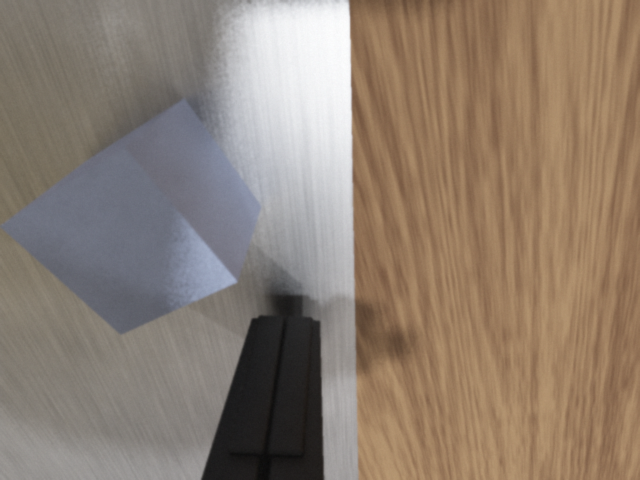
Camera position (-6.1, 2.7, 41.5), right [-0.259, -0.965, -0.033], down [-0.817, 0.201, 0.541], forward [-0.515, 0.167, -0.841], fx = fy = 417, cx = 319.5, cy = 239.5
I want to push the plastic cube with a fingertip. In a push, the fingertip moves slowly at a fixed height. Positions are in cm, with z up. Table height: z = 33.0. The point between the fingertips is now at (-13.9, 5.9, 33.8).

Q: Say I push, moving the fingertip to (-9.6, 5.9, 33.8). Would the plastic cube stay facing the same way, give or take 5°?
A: No
